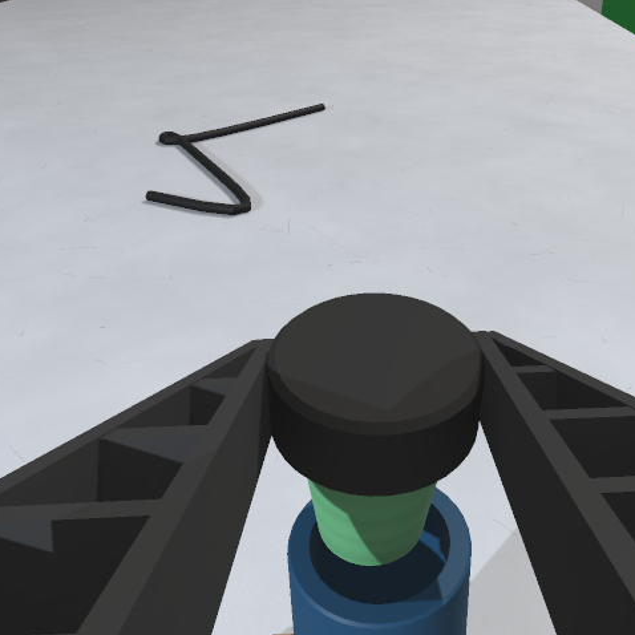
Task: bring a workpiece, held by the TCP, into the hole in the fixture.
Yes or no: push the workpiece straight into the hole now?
No. Swing the workpiece's back end 2° left and 3° to the far side, pivoting on its tip. Move the workpiece 1.3 mm right and 3.2 mm to the near side. Then push it straight in.
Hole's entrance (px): (379, 539)
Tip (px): (371, 517)
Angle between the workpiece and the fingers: 69°
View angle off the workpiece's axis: 40°

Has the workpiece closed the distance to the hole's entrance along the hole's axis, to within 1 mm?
Yes
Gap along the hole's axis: 0.8 mm
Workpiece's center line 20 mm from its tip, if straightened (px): (369, 413)
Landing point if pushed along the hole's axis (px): (371, 521)
